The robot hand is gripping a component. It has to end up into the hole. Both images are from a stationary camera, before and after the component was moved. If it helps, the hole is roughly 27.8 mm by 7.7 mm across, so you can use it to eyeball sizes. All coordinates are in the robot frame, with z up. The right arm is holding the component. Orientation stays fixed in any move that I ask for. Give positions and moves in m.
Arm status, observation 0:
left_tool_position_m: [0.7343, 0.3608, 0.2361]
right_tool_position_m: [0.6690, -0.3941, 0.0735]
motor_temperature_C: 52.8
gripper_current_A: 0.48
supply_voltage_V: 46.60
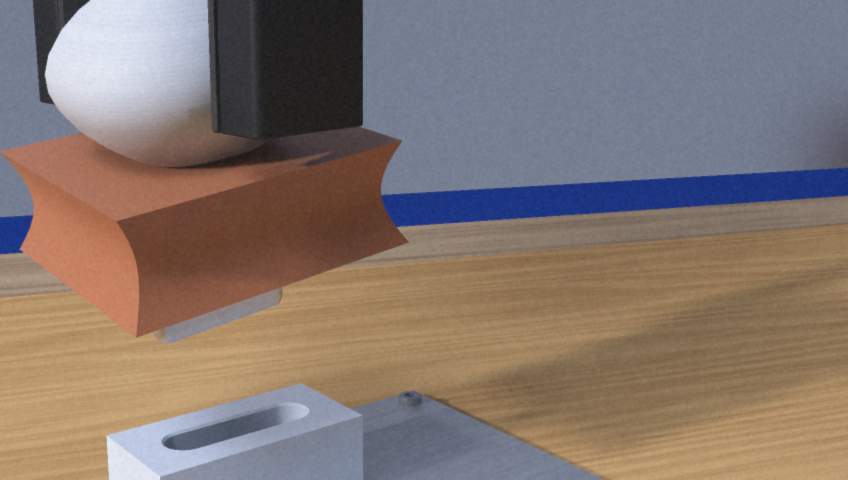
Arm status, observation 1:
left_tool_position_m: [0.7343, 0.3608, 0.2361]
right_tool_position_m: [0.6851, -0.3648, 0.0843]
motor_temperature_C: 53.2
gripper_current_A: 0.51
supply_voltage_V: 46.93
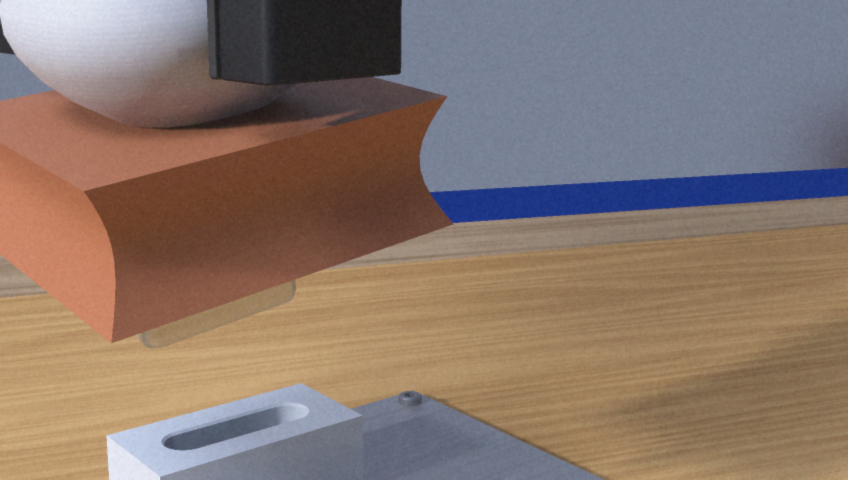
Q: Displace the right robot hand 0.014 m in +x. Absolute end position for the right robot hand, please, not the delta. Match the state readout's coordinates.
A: [0.6991, -0.3648, 0.0843]
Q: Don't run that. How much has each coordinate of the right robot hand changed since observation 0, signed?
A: [0.0161, 0.0293, 0.0108]
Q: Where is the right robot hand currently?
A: [0.6851, -0.3648, 0.0843]
